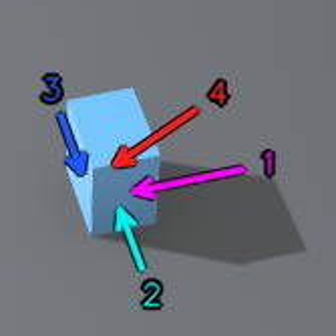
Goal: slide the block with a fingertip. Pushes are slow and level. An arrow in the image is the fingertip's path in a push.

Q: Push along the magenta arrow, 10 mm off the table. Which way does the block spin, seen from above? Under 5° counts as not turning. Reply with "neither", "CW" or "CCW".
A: CW
